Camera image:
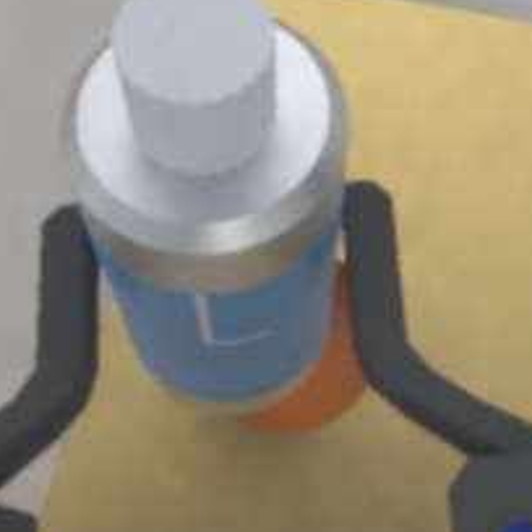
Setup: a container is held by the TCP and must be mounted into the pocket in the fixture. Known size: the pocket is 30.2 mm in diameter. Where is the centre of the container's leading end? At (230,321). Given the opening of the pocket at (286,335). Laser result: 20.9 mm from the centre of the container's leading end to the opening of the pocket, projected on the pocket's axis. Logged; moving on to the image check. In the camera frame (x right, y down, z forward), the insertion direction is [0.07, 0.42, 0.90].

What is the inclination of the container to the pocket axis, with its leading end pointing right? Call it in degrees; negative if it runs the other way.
-4
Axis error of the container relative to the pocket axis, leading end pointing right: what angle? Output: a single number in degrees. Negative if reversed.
-4
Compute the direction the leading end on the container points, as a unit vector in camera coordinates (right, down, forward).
[0.01, 0.49, 0.87]
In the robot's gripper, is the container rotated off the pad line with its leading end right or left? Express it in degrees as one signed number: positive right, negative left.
-5
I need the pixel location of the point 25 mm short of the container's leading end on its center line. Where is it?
(221,248)
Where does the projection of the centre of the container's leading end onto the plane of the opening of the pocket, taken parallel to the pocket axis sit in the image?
(245,357)
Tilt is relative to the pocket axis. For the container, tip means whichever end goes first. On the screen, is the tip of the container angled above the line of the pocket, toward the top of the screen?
No
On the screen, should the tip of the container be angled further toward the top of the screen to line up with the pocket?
Yes
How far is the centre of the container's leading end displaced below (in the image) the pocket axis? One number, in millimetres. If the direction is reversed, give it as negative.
3
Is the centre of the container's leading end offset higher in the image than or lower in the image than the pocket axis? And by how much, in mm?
3 mm lower
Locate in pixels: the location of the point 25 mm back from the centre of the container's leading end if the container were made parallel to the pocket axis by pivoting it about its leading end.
(207,264)
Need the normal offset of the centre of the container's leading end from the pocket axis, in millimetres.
7
